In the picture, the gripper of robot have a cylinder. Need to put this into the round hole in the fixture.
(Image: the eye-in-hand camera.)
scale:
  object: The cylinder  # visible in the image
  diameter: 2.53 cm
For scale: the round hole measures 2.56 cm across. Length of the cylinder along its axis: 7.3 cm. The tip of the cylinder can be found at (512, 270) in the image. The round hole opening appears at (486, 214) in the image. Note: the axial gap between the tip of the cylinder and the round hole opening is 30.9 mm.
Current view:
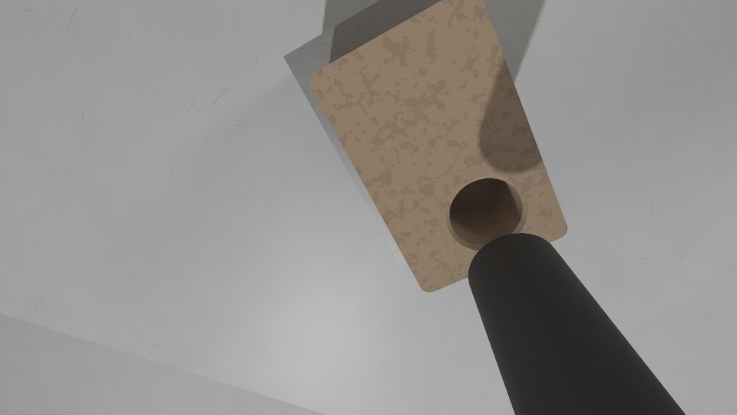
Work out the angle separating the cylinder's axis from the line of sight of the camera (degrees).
37.8

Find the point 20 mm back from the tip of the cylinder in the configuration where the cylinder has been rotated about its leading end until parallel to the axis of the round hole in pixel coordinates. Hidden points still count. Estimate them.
(539, 314)

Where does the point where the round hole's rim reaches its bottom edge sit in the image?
(483, 247)

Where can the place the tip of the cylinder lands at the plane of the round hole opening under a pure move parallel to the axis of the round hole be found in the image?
(484, 225)

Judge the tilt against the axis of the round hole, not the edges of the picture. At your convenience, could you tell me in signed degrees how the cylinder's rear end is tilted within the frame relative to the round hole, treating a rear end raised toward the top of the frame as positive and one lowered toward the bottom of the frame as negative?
-3.2°

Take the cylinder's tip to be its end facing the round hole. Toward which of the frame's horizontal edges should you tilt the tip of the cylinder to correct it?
Toward the bottom edge

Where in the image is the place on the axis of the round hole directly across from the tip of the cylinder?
(515, 257)

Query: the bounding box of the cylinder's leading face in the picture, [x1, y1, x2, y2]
[471, 234, 554, 303]

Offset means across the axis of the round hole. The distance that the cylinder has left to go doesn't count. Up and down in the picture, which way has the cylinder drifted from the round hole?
Down

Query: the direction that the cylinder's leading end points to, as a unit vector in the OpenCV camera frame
[0.02, -0.42, 0.91]

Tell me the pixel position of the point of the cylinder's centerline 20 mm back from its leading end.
(538, 318)

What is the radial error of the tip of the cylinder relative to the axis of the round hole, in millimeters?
4
